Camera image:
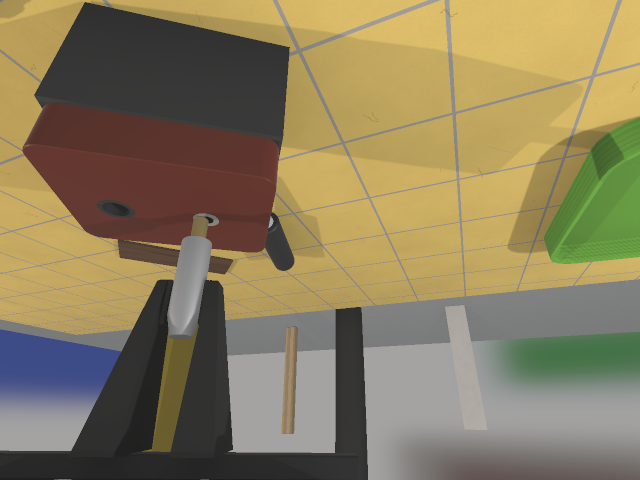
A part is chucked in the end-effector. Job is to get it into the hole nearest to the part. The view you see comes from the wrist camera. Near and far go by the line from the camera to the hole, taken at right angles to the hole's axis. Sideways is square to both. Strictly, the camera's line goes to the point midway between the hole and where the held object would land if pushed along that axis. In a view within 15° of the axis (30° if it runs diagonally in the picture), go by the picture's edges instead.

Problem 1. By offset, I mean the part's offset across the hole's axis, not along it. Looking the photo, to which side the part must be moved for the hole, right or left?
Right
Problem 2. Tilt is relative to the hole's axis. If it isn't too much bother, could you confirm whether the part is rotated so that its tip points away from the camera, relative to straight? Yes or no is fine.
Yes
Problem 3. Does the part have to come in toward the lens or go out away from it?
out
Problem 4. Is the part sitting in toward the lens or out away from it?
in
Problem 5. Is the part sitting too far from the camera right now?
No
